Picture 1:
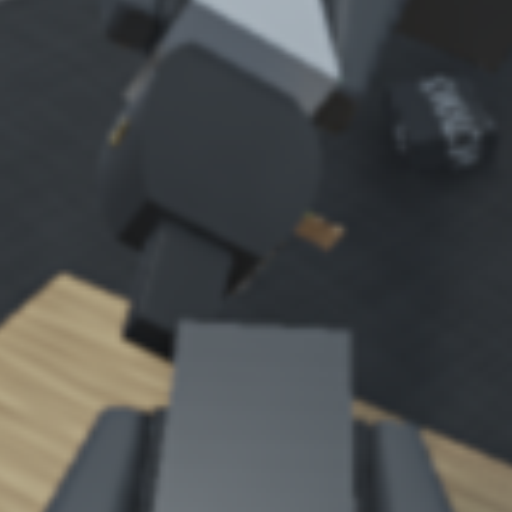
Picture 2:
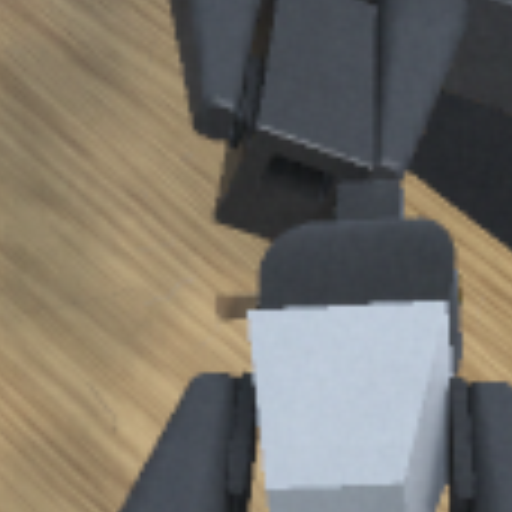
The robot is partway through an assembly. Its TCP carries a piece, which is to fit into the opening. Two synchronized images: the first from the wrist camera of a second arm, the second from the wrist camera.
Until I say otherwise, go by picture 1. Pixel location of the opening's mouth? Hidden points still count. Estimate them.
[264, 369]
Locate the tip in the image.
[164, 345]
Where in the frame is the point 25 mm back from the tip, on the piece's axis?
[202, 195]
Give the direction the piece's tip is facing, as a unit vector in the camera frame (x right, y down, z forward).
[-0.12, 0.62, -0.78]
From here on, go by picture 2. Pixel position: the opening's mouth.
[298, 178]
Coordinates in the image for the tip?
[372, 195]
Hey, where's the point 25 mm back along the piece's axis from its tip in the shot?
[364, 282]
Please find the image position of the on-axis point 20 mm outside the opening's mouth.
[289, 263]
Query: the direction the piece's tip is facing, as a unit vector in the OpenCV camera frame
[0.04, -0.37, 0.93]
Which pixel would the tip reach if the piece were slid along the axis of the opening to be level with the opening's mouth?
[372, 193]
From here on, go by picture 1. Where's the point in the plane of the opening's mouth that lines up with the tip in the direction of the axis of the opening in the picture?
[164, 349]
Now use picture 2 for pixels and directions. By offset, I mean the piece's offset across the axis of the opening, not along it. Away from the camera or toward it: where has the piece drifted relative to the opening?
Away from it
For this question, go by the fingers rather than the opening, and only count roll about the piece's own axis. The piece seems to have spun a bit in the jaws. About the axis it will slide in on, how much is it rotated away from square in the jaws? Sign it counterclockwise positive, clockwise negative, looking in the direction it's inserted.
7°
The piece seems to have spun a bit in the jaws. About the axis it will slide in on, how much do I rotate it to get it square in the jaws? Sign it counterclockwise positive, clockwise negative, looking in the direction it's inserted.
-7°
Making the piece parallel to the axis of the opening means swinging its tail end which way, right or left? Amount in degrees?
Right, 2 degrees
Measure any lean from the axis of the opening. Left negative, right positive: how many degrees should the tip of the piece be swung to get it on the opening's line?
-2°
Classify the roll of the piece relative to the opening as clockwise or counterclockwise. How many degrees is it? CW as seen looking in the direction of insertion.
Counterclockwise, 29 degrees
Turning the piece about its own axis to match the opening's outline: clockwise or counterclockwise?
Clockwise
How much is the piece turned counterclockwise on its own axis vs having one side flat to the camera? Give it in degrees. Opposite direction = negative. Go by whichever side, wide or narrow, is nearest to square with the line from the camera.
10
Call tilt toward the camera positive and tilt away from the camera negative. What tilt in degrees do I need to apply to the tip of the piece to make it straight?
+9°
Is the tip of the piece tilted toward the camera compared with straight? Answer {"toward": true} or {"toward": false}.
{"toward": false}
